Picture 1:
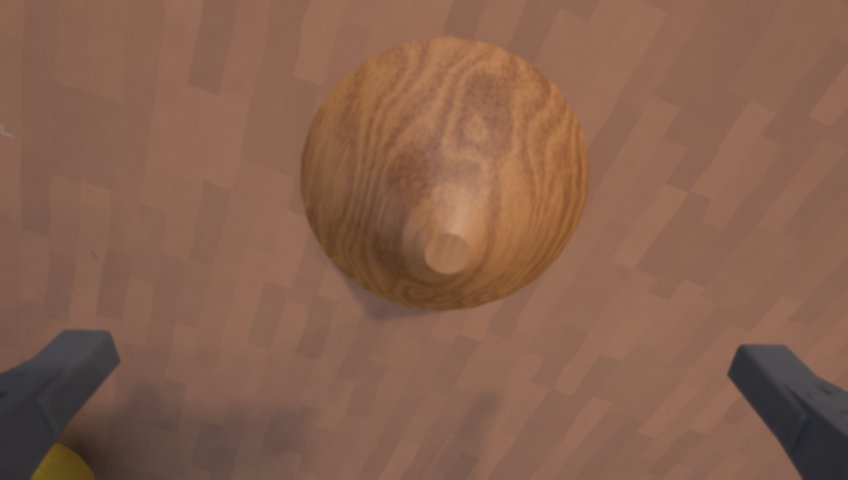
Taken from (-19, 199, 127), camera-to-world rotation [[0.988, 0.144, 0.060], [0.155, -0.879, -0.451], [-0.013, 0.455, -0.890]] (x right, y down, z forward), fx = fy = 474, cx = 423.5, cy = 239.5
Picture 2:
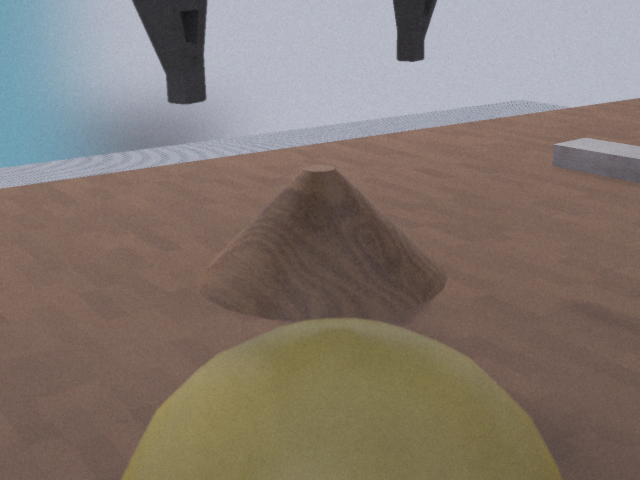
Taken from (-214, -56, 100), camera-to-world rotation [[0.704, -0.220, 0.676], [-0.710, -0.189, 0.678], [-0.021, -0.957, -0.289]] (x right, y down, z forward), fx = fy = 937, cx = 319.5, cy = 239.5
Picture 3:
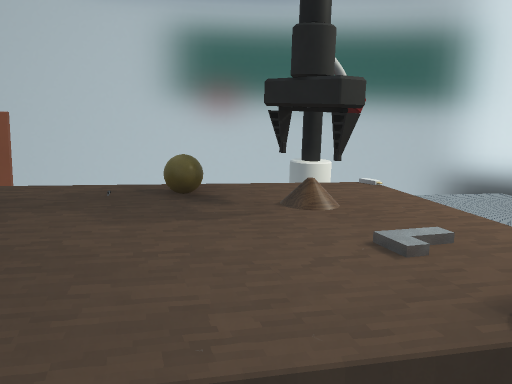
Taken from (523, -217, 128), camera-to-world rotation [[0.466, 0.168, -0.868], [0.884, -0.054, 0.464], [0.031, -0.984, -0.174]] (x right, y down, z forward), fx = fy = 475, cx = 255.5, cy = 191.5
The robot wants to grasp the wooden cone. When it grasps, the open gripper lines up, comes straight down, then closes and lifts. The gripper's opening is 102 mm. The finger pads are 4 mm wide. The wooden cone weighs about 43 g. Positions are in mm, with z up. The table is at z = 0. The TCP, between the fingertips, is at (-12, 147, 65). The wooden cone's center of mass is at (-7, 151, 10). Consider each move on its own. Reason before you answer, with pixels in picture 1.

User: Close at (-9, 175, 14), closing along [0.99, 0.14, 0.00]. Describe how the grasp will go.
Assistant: Open fingertips: (240, 112) and (671, 121)
Their height above the table: 14 mm
Way in: clear.
The fingers overlap it by 4 mm from their tips.
They meet a corner or a slope.
That's too steep for friction to hold.
Answer: It slips out as the fingers close.

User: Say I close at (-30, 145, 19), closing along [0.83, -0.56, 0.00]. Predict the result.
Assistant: Open fingertips: (176, 87) and (492, 339)
Their height above the table: 19 mm
Way in: clear.
The fingers overlap it by 7 mm from their tips.
They meet a corner or a slope.
That's too steep for friction to hold.
Answer: It slips out as the fingers close.
